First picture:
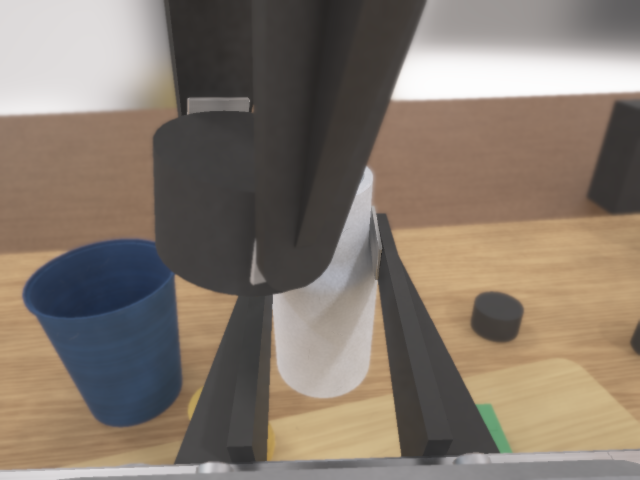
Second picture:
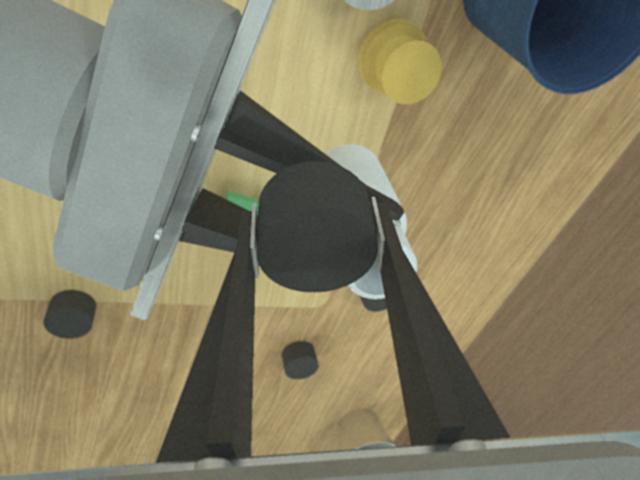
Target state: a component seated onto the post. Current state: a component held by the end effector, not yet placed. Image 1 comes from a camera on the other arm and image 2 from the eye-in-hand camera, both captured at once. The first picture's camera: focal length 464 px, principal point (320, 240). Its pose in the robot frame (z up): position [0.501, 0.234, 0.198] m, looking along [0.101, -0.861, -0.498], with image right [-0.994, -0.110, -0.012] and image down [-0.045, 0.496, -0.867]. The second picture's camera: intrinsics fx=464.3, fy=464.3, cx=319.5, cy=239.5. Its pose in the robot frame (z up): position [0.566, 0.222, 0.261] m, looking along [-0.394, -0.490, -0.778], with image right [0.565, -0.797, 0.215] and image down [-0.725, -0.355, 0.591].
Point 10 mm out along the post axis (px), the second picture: (389, 293)
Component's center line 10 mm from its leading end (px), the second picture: (315, 231)
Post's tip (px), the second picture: (381, 272)
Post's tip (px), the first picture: (324, 173)
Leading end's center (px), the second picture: (313, 206)
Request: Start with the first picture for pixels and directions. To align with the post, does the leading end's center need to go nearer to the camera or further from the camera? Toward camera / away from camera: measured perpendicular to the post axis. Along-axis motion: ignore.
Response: Further
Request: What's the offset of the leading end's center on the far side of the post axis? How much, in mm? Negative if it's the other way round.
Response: -31.5
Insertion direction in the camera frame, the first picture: [0.00, 0.81, 0.59]
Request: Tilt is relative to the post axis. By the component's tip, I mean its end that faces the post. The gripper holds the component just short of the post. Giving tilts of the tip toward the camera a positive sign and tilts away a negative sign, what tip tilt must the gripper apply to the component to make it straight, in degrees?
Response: -1.7°
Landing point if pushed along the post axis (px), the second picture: (311, 198)
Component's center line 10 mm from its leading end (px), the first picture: (249, 190)
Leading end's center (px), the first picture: (244, 241)
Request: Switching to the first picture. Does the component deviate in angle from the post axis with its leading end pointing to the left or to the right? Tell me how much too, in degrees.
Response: 10.0° left
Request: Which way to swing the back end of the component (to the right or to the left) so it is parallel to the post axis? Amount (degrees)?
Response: 10.0° left
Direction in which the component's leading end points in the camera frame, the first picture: [-0.17, 0.82, 0.55]
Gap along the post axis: 4.3 mm
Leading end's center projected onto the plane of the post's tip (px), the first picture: (246, 260)
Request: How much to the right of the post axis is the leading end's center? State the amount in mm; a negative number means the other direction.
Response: -16.5
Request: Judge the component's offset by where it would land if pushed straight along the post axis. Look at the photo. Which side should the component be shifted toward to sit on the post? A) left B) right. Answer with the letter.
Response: B
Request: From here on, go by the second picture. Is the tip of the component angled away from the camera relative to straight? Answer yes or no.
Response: no
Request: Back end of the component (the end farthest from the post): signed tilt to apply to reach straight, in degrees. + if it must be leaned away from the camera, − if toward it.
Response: -8.8°
